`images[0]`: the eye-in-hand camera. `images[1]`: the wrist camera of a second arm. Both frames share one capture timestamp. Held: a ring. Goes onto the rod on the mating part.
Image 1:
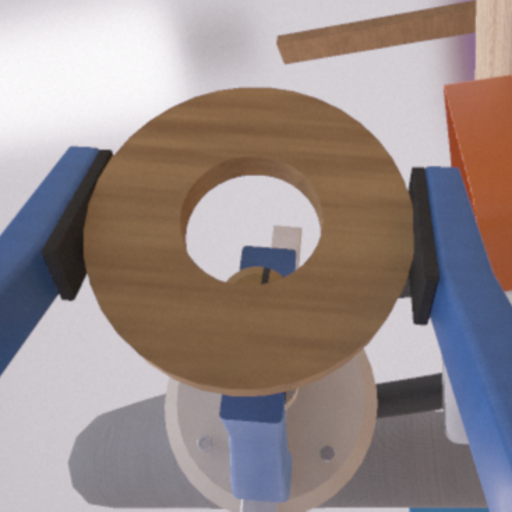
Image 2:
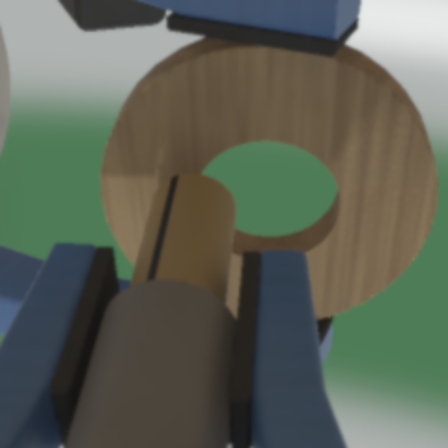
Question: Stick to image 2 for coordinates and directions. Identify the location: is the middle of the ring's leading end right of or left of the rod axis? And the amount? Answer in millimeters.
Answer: 11.6 mm right
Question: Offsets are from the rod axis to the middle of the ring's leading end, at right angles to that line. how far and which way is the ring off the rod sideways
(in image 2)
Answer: 11.6 mm right
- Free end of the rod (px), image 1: (255, 299)
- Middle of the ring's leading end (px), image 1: (253, 233)
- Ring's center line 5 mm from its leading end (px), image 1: (252, 222)
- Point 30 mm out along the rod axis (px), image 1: (243, 230)
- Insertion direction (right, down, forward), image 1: [-0.03, 0.48, 0.88]
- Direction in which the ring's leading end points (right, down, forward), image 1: [-0.03, 0.49, 0.87]
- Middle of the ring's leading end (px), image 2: (266, 204)
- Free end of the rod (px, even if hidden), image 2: (195, 201)
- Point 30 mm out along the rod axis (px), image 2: (212, 113)
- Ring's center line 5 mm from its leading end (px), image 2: (267, 187)
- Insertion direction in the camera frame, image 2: [-0.06, 0.61, -0.79]
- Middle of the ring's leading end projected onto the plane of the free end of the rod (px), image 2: (266, 211)
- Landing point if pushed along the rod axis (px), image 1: (254, 237)
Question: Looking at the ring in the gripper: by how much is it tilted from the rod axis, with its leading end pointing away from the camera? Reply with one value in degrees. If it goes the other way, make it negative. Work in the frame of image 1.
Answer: 0
